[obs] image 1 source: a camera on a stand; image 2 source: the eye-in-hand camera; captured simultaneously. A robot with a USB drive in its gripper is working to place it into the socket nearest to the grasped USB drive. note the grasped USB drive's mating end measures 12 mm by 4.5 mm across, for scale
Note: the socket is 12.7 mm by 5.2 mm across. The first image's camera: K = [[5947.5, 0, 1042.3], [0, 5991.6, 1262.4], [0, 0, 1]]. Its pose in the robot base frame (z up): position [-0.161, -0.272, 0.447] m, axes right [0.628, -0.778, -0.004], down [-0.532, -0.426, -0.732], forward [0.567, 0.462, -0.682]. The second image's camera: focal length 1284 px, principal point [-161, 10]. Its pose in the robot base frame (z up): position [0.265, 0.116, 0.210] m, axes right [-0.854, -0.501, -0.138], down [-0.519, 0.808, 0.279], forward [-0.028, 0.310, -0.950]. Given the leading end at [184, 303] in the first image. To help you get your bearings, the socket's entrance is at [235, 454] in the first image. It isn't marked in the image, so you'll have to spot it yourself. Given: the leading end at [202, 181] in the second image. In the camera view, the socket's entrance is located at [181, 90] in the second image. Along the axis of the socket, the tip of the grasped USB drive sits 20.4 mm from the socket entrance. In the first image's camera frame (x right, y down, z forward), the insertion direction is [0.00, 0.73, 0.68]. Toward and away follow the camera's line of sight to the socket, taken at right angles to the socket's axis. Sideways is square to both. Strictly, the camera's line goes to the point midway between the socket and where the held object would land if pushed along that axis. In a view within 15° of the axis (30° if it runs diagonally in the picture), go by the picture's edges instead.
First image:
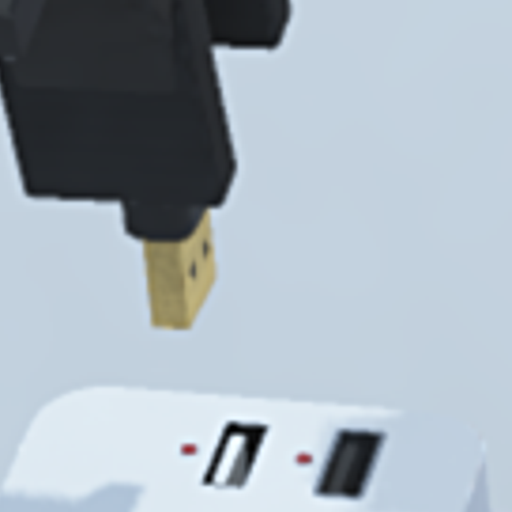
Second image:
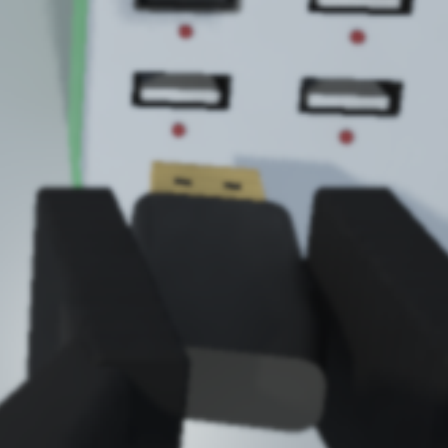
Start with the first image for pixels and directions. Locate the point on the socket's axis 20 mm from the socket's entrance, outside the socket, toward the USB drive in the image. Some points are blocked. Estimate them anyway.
[218, 307]

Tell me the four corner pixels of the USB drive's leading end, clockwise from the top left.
[179, 275], [218, 278], [190, 332], [151, 329]

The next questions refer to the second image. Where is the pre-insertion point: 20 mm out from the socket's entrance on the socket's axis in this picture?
[201, 149]

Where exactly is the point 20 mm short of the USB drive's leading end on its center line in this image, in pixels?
[214, 263]

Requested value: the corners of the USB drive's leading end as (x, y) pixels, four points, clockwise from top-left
[150, 159], [259, 167], [255, 203], [148, 194]

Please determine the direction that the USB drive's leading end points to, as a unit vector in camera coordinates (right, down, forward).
[0.20, -0.29, 0.94]

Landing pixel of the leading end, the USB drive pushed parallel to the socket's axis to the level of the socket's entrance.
[182, 117]

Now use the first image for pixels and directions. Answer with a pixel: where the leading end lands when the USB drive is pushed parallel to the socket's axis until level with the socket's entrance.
[202, 454]

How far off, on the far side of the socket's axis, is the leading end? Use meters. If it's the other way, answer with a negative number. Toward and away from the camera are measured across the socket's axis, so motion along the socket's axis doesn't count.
0.0007

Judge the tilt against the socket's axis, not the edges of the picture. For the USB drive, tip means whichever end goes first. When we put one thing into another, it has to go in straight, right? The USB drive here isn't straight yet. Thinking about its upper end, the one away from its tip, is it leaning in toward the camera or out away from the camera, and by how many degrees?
Out away from the camera, 4 degrees.

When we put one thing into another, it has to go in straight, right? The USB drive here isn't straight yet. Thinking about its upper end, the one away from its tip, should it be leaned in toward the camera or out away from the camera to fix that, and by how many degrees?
In toward the camera, 4 degrees.
